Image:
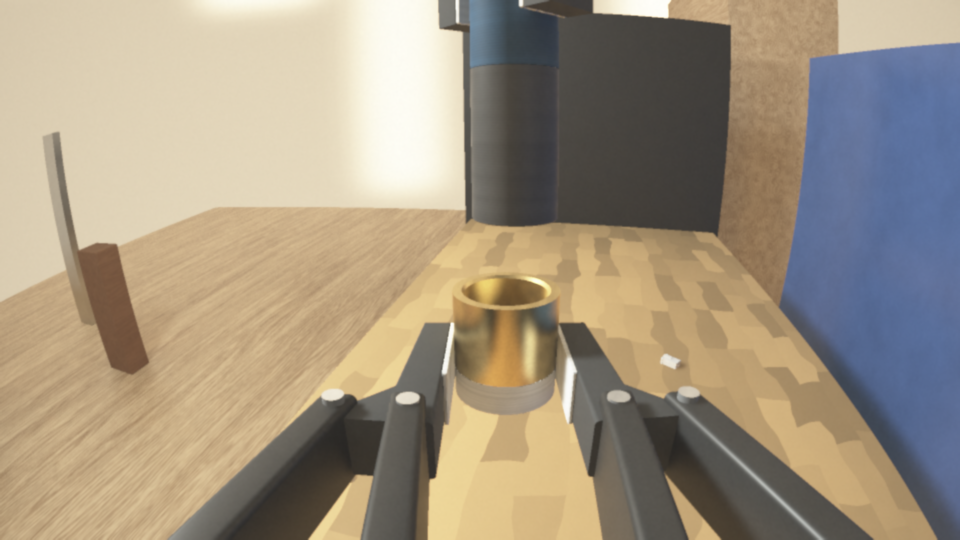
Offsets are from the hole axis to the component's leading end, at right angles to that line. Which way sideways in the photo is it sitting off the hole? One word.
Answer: right

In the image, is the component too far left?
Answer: No

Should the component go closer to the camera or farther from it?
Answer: Farther
